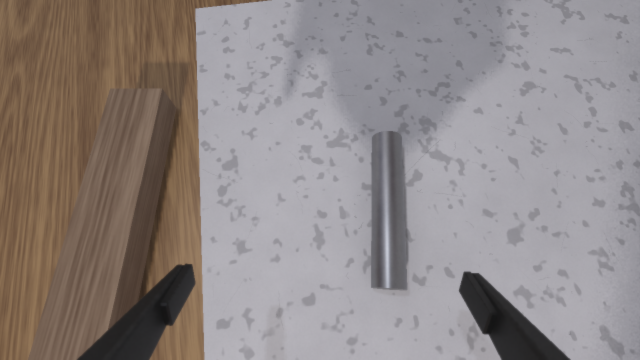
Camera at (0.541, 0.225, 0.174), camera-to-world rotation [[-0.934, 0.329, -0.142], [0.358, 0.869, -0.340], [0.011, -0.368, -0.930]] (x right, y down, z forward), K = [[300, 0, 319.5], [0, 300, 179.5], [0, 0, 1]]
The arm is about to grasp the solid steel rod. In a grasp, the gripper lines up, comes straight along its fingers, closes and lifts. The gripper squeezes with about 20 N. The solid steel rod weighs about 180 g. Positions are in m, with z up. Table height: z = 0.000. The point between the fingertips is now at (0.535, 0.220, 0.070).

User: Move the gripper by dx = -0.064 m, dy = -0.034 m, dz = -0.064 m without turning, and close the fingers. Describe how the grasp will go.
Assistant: It's held firmly, and lifts cleanly.
